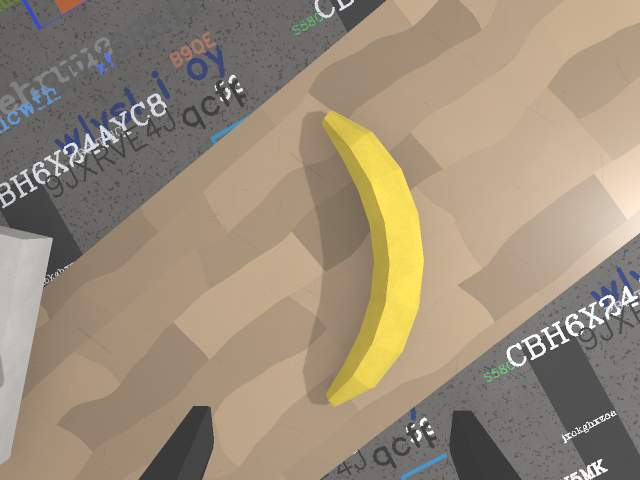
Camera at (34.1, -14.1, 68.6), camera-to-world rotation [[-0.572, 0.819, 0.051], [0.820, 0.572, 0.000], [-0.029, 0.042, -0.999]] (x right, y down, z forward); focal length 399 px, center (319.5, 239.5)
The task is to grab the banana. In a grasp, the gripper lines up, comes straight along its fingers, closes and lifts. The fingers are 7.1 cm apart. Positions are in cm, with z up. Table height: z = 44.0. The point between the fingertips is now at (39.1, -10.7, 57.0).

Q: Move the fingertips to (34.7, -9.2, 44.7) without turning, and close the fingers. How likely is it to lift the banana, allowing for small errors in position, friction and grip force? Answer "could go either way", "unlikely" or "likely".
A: likely
